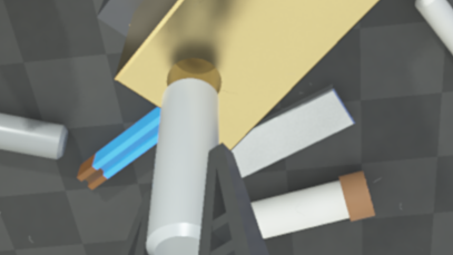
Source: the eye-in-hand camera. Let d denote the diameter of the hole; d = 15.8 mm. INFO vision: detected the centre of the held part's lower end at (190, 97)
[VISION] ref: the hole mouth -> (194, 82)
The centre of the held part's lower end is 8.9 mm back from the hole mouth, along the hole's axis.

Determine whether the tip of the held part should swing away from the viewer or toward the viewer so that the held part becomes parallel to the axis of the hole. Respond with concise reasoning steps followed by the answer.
Tip at (190, 97)
50 mm back along its center line: (183, 241)
If it were straight, that would be at (179, 224)
The difference has a component of 18.4 px away from the viewer
At about 3.45 px/mm, that's 18.4 / 3.45 = 5.3 mm
Its tail end leans asin(5.3 / 50) = 6° that way, so its tip points toward the viewer
Final answer: away
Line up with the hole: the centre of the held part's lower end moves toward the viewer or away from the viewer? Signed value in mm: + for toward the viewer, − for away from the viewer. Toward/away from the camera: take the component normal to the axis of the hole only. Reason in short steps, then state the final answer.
Tip at (190, 97), hole at (194, 82)
Gap along the axis ≈ 8.9 mm
Pushed straight in, it lands at (192, 80)
Its miss has a component of 1.5 px toward the viewer
Scale that way ≈ 3.0 px/mm
Offset = 1.5 / 3.0 = 0.5 mm
Final answer: -0.5
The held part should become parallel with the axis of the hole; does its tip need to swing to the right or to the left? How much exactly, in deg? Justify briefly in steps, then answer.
Tip at (190, 97)
50 mm back along its center line: (183, 241)
If it were straight, that would be at (179, 224)
The difference has a component of 5.7 px to the right
At about 4.71 px/mm, that's 5.7 / 4.71 = 1.2 mm
Its tail end leans asin(1.2 / 50) = 1° that way, so its tip points to the left
Final answer: right, 1°
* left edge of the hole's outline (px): (166, 79)
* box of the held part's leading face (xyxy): [169, 79, 212, 113]
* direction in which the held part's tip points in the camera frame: [-0.02, -0.63, 0.78]
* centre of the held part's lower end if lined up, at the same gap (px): (192, 98)
